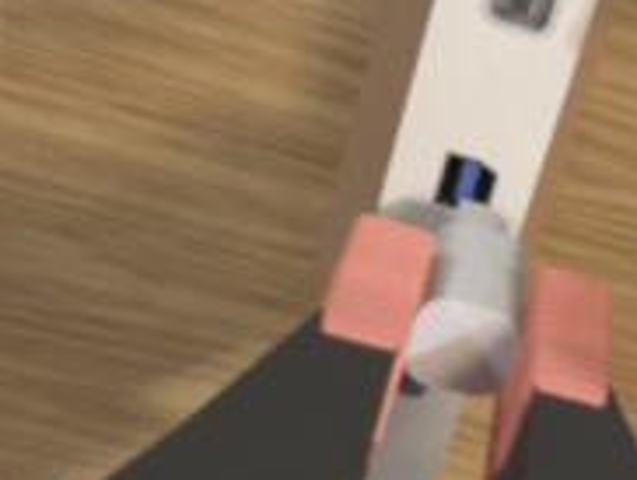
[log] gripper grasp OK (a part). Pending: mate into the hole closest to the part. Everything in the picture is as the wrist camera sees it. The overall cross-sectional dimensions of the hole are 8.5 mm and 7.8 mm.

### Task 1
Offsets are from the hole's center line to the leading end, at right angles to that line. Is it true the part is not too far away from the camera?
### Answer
No
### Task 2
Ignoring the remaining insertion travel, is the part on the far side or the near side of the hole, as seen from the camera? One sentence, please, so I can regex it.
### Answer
It is on the far side.
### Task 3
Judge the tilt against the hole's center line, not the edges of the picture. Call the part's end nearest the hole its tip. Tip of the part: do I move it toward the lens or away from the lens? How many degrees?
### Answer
Toward the lens, 4°
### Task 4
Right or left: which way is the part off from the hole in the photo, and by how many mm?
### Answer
Right, 2.8 mm
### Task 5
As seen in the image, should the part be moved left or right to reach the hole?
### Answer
Left
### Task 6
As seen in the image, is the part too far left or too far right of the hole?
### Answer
Too far right
